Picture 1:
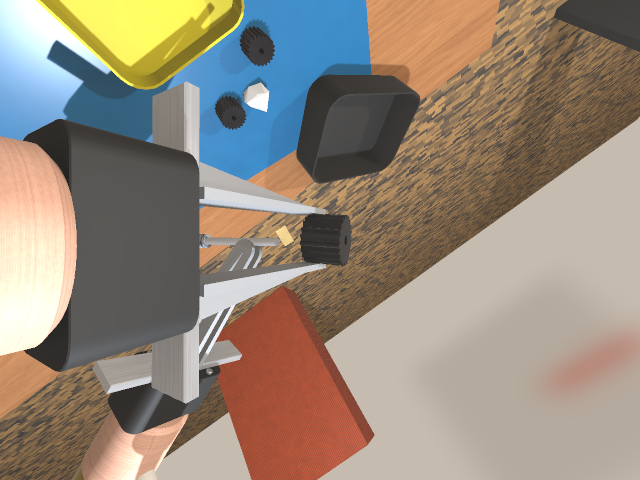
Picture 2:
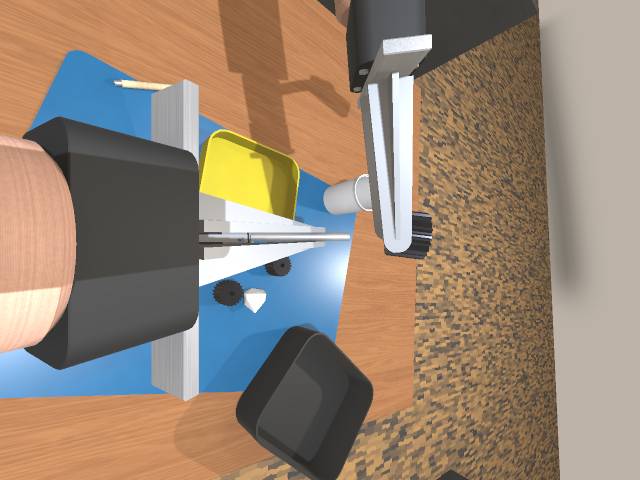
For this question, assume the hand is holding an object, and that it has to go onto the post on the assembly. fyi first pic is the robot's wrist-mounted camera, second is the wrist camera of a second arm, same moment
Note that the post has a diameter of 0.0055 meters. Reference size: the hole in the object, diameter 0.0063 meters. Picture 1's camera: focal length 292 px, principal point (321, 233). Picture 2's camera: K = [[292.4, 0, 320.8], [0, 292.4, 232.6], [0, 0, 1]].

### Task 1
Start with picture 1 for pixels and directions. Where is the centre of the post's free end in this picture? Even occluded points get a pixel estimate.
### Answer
(277, 242)

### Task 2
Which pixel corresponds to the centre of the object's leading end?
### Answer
(309, 237)

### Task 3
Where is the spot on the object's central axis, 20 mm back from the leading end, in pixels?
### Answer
(339, 240)

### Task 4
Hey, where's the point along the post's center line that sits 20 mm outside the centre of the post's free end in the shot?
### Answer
(302, 242)

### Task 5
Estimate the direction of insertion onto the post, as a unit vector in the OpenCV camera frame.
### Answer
[-0.90, 0.00, 0.43]

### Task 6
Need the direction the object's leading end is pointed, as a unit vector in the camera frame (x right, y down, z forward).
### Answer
[-0.94, -0.06, 0.32]

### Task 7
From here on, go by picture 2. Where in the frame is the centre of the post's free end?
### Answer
(349, 236)

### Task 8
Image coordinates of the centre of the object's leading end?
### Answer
(388, 231)

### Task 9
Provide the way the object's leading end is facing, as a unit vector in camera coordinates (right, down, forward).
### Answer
[-0.99, -0.12, 0.06]

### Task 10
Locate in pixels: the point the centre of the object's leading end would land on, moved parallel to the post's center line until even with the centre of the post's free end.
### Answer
(348, 231)

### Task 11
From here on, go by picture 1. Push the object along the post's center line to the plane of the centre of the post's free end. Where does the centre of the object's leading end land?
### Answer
(274, 237)

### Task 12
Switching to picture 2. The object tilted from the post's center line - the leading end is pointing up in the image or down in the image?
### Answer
up

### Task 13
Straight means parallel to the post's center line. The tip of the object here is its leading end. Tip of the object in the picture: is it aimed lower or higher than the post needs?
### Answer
higher

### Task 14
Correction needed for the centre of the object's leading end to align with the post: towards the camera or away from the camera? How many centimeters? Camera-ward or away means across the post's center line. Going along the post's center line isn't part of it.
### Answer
towards, 0.25 cm

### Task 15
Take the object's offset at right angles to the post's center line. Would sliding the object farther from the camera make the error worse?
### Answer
Yes

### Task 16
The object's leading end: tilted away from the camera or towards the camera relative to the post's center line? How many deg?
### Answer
away, 2 degrees

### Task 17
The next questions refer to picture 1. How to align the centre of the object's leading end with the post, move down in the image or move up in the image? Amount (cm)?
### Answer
down, 0.30 cm

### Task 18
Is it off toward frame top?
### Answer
Yes
